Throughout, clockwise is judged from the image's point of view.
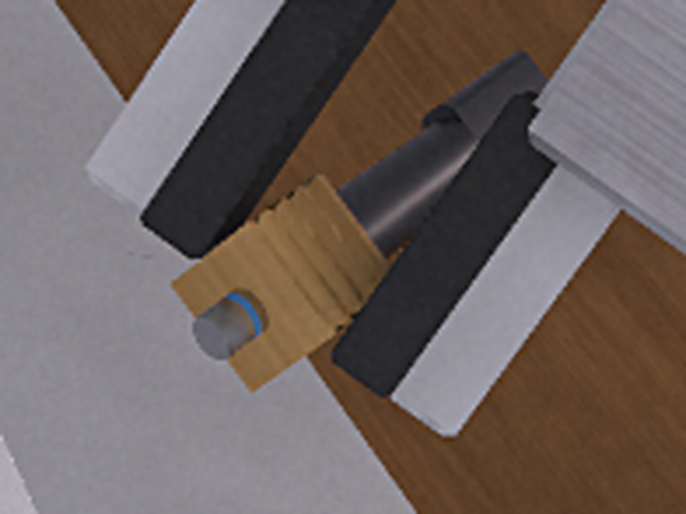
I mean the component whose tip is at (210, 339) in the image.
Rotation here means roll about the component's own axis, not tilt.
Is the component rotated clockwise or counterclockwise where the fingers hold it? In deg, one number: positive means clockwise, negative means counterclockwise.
16.6
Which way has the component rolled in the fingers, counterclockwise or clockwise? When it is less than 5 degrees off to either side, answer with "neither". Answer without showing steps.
Clockwise
